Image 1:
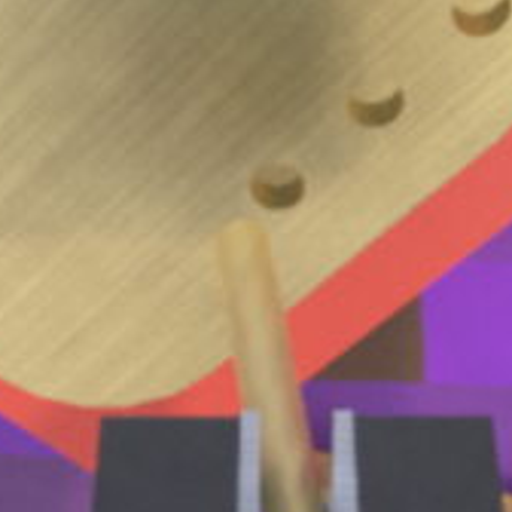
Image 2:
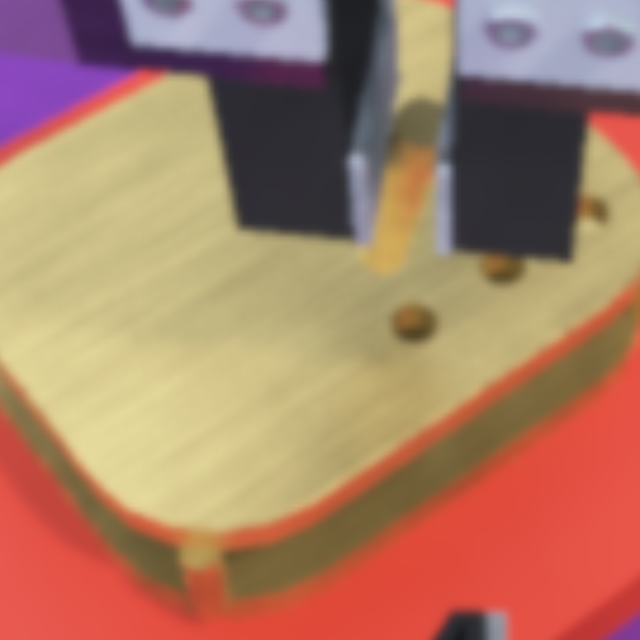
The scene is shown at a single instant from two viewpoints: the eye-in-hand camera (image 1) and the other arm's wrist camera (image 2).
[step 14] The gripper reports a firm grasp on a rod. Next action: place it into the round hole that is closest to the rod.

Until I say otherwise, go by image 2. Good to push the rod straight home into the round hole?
Not yet. Swing the rod's back end 7 deg to the left and 18 deg further from the camera, pivoting on its leading end. Shift the rod 3.7 mm to the right and 2.4 mm nearer to the camera. Then push it straight in.
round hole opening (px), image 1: (277, 187)
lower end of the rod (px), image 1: (239, 238)
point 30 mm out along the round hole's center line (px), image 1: (278, 361)
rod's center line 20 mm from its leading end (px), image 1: (271, 398)
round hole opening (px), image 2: (414, 323)
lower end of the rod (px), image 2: (382, 251)
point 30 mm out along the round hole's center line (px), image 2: (412, 171)
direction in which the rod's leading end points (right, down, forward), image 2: [-0.13, 0.32, 0.94]
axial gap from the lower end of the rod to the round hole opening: 12.1 mm
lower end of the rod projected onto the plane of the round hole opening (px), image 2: (384, 308)
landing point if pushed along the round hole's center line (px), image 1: (241, 173)
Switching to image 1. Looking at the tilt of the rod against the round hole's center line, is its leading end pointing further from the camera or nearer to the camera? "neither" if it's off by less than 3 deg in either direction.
nearer
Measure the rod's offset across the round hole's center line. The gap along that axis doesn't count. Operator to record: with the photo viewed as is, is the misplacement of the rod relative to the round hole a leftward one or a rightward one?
Leftward
